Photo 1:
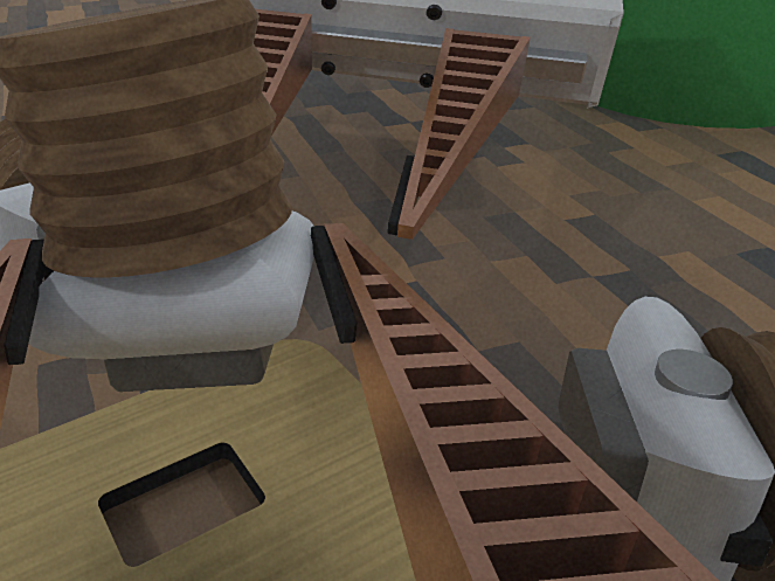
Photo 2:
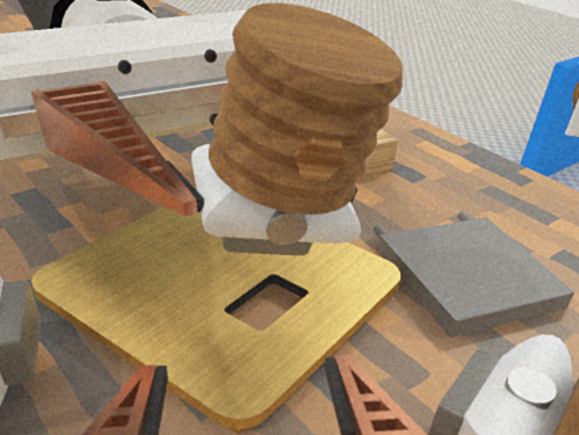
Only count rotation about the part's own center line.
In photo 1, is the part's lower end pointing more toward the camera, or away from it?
away
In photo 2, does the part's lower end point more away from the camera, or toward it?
away
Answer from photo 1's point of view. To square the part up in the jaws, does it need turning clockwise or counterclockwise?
counterclockwise
